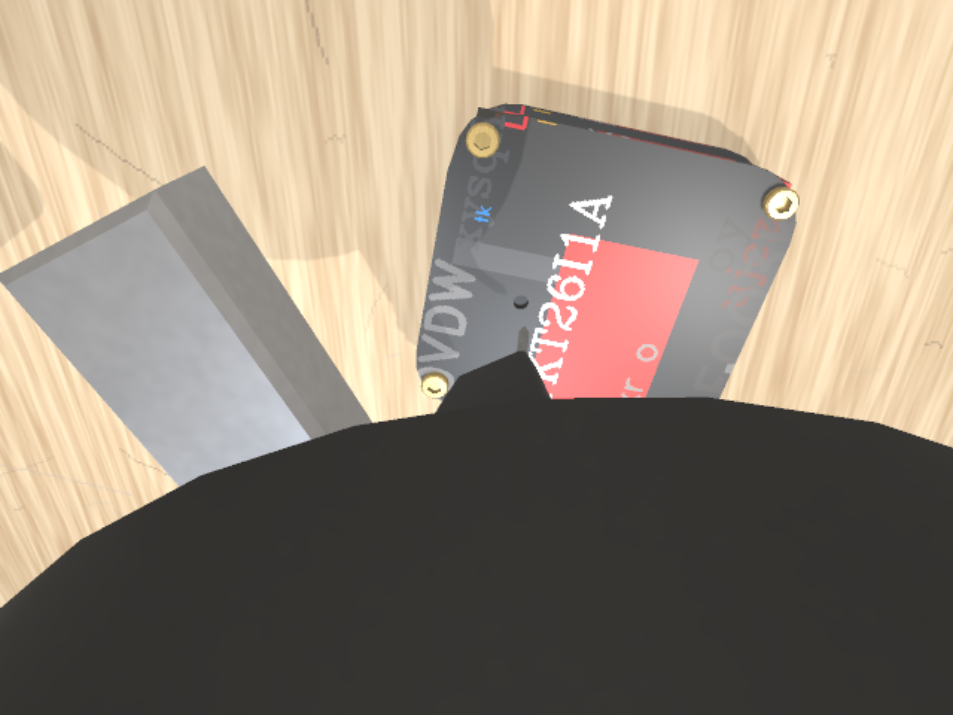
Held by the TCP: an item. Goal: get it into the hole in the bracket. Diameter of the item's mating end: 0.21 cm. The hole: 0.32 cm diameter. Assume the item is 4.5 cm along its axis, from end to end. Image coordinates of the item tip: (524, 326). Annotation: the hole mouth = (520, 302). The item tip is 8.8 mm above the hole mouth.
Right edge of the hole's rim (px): (528, 301)
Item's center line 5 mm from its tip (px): (523, 338)
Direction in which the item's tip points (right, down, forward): [0.11, -0.50, 0.86]
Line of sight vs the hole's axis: 23.6°
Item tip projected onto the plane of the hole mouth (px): (523, 308)
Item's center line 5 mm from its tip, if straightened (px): (525, 337)
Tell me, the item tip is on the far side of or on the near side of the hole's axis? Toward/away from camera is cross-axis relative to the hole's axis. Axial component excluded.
Far side
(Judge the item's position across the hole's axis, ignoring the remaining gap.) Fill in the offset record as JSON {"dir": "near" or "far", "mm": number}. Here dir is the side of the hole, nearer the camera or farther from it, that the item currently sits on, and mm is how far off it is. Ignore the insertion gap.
{"dir": "far", "mm": 1.4}
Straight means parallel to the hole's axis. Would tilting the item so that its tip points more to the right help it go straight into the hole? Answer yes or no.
no
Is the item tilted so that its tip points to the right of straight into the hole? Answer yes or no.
yes
